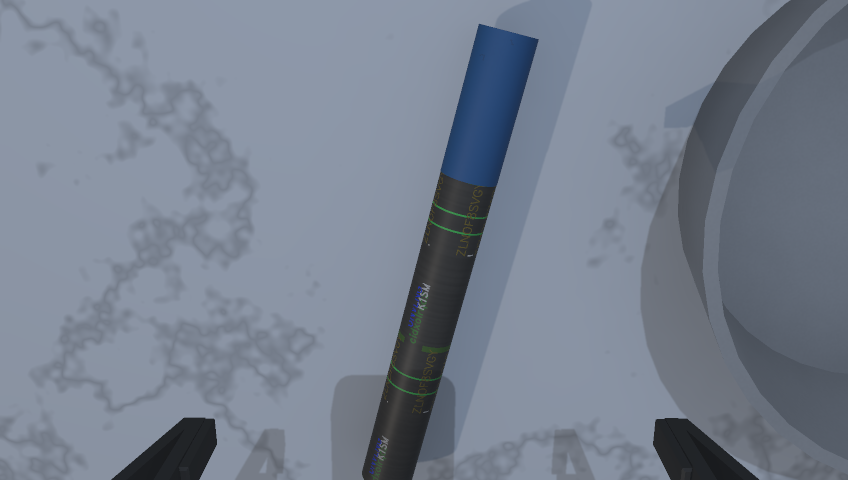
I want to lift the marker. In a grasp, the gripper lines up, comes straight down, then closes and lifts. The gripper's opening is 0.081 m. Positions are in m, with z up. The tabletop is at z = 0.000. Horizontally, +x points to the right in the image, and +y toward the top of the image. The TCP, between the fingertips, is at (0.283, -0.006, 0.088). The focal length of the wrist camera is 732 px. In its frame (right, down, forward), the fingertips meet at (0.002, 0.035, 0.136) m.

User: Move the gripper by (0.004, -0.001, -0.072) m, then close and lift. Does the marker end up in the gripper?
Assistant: No.

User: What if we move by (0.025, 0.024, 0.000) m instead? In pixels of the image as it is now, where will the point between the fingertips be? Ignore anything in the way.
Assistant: (579, 312)
